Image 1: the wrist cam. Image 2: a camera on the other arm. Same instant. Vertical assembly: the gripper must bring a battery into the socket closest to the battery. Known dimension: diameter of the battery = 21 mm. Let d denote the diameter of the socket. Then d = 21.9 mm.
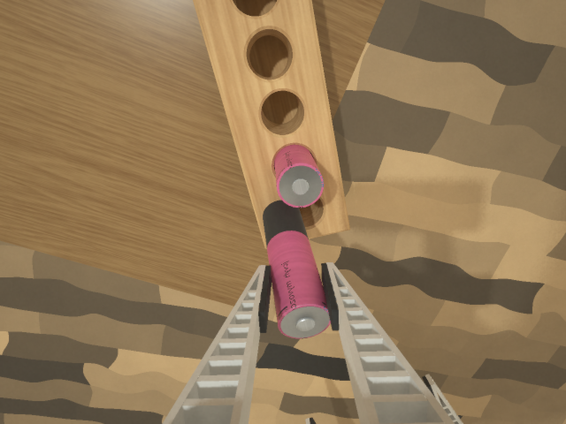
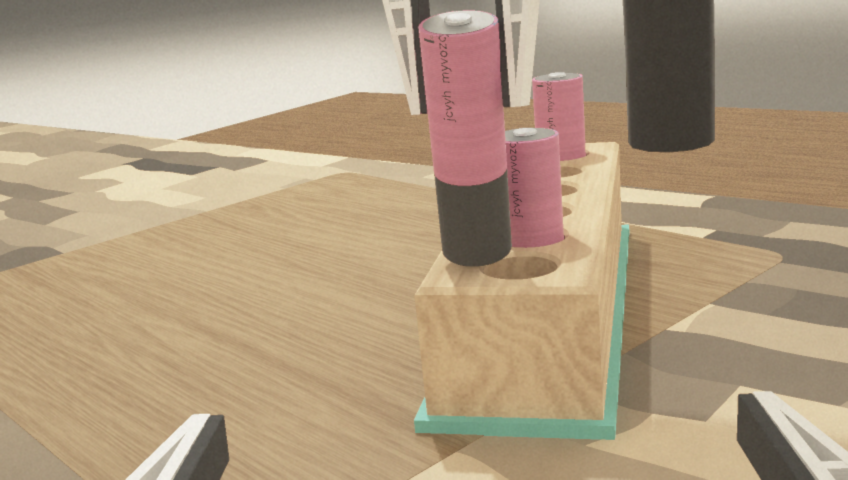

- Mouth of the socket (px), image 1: (304, 211)
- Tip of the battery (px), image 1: (281, 215)
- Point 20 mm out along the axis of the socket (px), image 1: (308, 226)
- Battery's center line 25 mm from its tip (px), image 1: (288, 244)
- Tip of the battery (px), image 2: (476, 248)
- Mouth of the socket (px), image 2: (520, 264)
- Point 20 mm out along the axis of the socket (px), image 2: (515, 200)
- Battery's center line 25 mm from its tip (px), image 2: (470, 174)
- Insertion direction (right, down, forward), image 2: [0.09, 0.95, 0.31]
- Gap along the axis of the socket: 4 mm
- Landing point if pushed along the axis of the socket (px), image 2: (478, 262)
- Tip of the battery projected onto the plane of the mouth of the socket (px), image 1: (281, 212)

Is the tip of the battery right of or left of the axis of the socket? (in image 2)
Left

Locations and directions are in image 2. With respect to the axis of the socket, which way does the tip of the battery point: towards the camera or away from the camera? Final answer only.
Away

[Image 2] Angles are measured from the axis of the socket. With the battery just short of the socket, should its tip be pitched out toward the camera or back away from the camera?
Out toward the camera

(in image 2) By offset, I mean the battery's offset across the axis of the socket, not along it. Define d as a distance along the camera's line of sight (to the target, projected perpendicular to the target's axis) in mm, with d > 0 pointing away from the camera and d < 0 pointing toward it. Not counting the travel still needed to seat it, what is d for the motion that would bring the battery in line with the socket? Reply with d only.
-5

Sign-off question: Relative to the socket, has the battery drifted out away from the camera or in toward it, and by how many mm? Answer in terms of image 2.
Out away from the camera, 5 mm
